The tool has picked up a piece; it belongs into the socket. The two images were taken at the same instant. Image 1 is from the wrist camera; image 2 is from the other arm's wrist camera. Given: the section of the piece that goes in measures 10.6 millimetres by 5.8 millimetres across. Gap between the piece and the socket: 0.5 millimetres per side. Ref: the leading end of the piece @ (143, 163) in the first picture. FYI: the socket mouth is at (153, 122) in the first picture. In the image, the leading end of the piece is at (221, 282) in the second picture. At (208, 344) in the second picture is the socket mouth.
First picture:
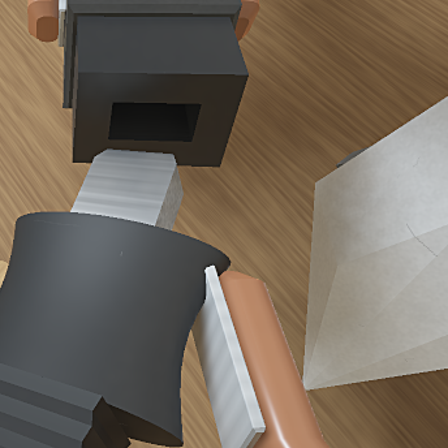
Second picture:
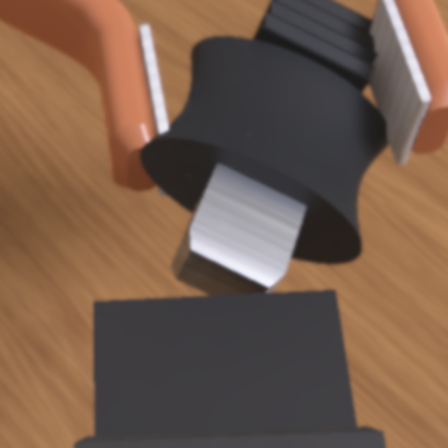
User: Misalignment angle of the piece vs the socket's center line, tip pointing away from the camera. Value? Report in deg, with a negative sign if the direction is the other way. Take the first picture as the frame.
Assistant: -4.6

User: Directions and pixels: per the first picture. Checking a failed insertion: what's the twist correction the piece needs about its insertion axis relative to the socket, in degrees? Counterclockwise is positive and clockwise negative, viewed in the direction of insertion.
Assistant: -18.1°

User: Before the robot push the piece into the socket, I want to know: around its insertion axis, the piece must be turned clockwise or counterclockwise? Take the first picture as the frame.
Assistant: Clockwise

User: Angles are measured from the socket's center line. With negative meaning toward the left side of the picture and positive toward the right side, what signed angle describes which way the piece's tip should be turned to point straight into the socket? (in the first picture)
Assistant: -21.3°

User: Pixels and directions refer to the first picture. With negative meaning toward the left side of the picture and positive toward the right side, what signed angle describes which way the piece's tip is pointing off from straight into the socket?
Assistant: +21.3°

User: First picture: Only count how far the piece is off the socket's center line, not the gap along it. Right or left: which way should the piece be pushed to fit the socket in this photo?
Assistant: It should be pushed to the right.

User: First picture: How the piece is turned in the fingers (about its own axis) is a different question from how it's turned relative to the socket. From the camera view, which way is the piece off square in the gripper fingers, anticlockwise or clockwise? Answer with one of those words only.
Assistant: anticlockwise

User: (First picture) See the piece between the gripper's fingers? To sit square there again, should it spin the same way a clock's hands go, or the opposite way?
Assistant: It should spin the same way as a clock's hands, by 20.7°.
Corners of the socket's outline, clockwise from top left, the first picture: (112, 102), (201, 103), (192, 141), (108, 139)
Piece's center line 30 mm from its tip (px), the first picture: (60, 378)
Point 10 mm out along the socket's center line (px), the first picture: (160, 174)
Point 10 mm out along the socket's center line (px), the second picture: (201, 260)
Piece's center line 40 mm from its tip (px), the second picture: (303, 62)
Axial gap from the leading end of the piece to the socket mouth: 7.5 mm
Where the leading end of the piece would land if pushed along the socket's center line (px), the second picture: (226, 346)
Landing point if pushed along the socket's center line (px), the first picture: (138, 125)

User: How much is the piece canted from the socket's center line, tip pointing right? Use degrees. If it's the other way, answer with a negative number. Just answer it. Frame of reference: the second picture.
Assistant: -18.6

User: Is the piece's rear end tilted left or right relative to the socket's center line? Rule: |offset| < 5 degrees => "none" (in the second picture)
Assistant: Right
